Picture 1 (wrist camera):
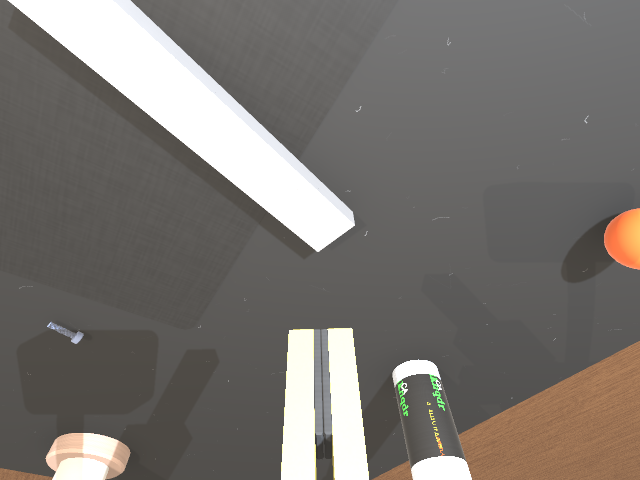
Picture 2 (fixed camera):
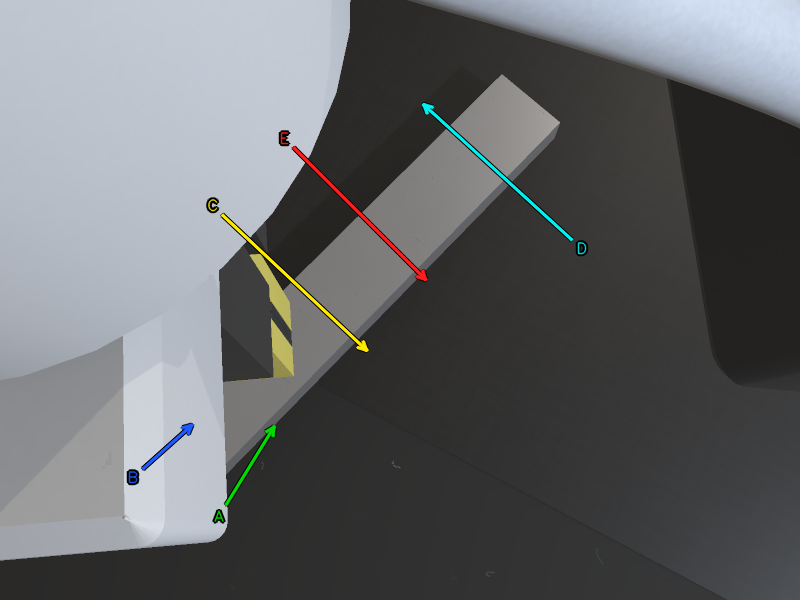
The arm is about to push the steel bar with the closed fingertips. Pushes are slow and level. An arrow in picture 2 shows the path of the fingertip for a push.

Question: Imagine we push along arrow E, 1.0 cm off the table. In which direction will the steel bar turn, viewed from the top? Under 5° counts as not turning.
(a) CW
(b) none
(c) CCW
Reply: a
